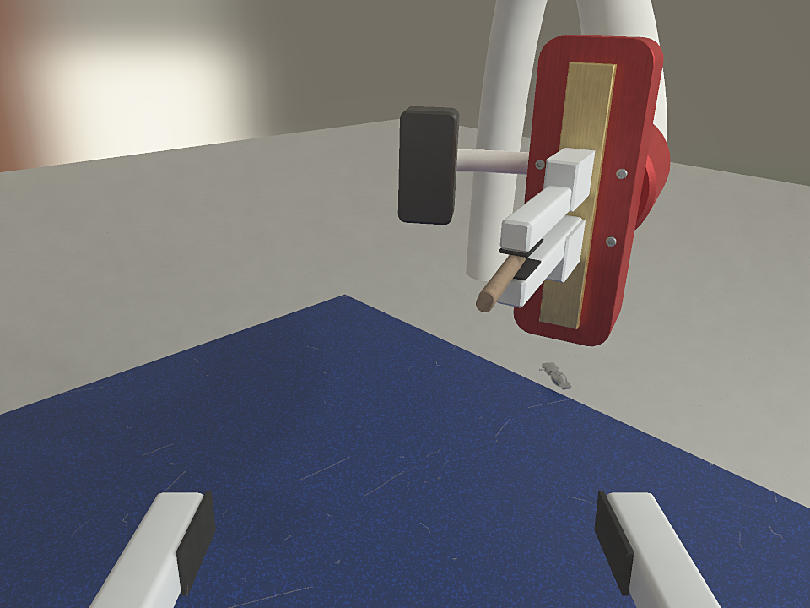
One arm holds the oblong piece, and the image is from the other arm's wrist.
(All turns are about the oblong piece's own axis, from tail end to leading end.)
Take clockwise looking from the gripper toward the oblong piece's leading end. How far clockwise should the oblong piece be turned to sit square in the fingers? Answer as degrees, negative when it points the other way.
+16

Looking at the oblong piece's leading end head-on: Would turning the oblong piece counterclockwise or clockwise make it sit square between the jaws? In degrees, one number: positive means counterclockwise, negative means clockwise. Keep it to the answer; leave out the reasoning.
+16

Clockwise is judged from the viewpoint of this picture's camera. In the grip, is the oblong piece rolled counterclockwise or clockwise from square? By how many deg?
16° clockwise

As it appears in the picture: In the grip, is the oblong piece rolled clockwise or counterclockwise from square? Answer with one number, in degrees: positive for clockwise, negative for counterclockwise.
+16
